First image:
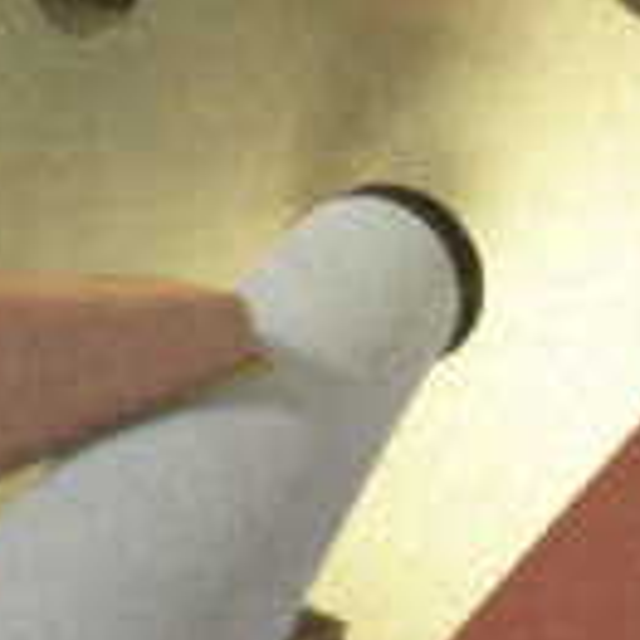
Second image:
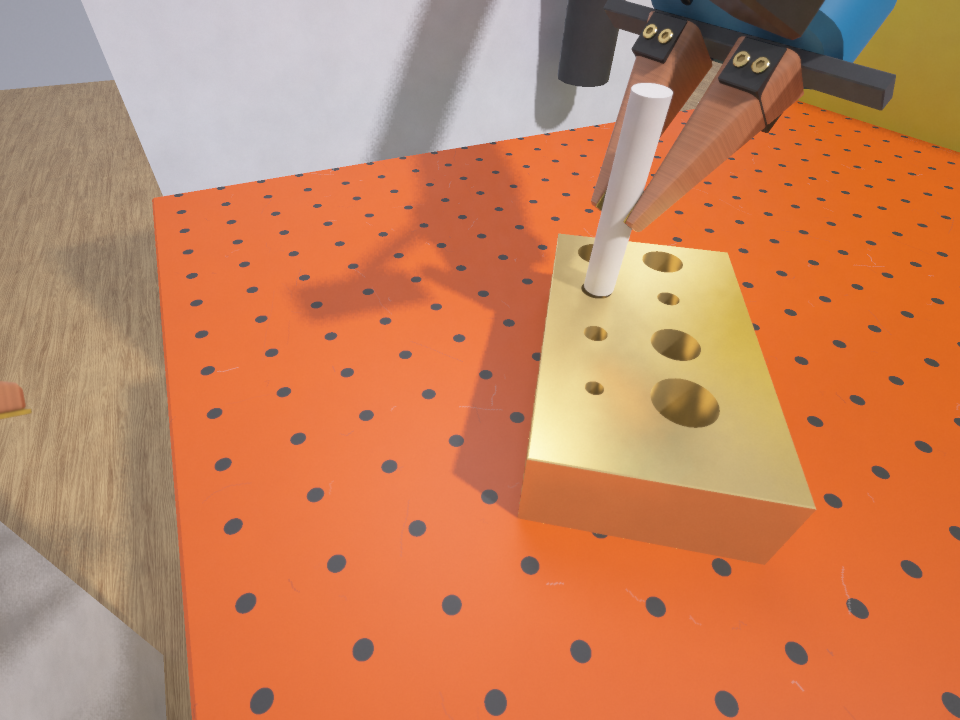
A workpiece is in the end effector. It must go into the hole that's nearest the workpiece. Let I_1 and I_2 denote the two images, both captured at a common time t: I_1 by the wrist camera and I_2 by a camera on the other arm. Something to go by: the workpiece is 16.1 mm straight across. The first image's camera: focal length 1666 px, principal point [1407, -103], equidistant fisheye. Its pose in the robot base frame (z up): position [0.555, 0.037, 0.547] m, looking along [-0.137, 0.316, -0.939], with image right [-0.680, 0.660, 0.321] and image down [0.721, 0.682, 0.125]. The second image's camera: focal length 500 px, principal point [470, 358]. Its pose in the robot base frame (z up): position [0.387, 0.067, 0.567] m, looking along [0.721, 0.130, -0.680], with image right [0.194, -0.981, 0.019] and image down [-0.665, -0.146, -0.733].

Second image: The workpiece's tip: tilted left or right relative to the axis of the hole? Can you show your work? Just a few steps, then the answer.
Tip at [598, 286]
50 mm back along its center line: [621, 203]
If it were straight, that would be at [619, 198]
The difference has a component of 3.0 px right
At about 2.18 px/mm, that's 3.0 / 2.18 = 1.4 mm
Its back end leans asin(1.4 / 50) = 2° that way, so its tip points left
Answer: left
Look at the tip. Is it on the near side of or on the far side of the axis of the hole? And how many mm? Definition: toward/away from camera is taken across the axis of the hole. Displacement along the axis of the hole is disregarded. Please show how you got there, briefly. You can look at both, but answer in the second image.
The second image: tip at [598, 286], hole at [596, 289]
The first image: tip at [369, 289], hole at [395, 277]
Let g be the gap along the axis, d the offset away from the second image's camera, and s the offset to the right in the second image
s ≈ 0.8 mm
In the second image it looks 1.9 mm out along the axis: 0.83 g + 0.55 d = 1.9
In the first image it looks 2.2 mm out along the axis: 0.43 g + 0.89 d - 0.15 s = 2.2
Solving: g = 0.8 mm, d = 2.2 mm
Answer: far side, 2.2 mm
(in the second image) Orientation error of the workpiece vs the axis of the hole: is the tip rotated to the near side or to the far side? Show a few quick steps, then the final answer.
If it were straight, the workpiece would be seen about 57° from end-on
It's seen about 52° from end-on
Its back end leans 57 - 52 = 5° to the near side, so its tip points to the far side
Answer: far side
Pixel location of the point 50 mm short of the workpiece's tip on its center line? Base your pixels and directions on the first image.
[186, 529]
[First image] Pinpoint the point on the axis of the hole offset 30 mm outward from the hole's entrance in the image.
[294, 424]
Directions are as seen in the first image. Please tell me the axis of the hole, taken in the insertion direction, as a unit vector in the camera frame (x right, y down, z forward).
[-0.32, -0.12, 0.94]
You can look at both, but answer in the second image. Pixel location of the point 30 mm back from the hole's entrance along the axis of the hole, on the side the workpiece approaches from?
[608, 240]
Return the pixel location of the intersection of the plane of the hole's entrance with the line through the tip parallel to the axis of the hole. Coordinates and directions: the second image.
[598, 287]
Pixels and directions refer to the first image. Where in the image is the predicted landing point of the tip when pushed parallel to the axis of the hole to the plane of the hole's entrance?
[372, 286]
